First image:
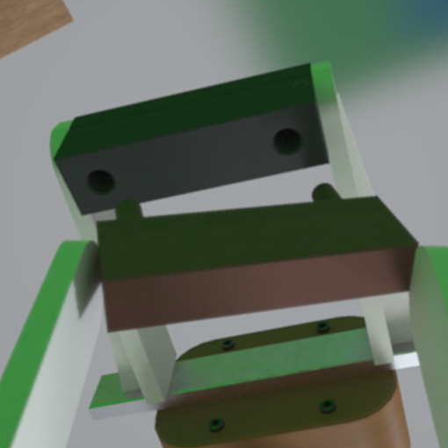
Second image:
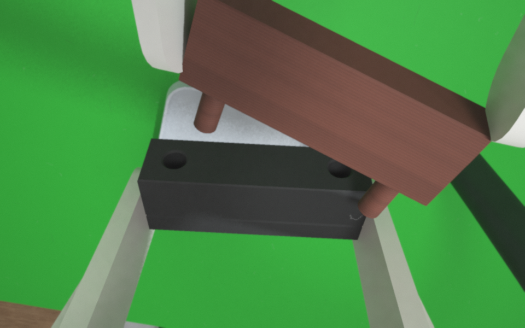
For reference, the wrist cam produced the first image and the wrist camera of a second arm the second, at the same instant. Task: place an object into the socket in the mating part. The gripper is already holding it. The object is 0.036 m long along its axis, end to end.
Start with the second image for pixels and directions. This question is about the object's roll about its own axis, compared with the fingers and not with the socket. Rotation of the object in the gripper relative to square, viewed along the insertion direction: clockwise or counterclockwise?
Clockwise

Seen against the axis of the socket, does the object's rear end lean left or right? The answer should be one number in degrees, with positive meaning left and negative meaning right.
-16

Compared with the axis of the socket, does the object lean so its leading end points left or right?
Left

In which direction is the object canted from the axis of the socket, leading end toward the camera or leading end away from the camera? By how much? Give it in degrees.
1 deg toward

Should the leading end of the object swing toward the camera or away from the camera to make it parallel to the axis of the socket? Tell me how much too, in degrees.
1 deg away

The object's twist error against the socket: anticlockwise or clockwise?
The twist error is clockwise.

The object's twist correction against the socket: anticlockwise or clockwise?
The twist correction is anticlockwise.

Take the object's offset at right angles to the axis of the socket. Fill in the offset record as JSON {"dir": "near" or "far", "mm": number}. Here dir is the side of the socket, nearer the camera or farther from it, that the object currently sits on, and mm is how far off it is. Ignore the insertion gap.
{"dir": "near", "mm": 8}

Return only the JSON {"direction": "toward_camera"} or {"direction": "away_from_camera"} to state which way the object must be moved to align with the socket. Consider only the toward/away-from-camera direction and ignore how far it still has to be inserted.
{"direction": "away_from_camera"}

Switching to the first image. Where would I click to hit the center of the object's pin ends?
(229, 200)

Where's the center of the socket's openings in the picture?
(192, 162)

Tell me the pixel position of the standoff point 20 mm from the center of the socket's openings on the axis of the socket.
(183, 208)

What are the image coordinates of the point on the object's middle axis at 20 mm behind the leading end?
(250, 244)

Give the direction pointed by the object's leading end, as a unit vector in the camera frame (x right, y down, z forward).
[-0.29, -0.48, 0.83]

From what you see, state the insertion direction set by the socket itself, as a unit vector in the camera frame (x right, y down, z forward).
[-0.01, -0.57, 0.82]

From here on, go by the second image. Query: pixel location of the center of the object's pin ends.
(285, 168)

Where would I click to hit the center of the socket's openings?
(257, 163)

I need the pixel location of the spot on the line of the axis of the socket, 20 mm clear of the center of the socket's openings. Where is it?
(260, 109)

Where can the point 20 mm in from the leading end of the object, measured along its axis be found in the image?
(317, 111)

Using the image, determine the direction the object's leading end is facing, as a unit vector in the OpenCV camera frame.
[-0.33, 0.66, 0.67]

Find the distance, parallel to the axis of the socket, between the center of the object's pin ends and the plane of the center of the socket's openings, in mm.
7 mm

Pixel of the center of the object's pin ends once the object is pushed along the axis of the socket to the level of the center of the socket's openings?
(283, 186)

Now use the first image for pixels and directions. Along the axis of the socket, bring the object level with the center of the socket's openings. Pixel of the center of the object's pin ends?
(230, 183)
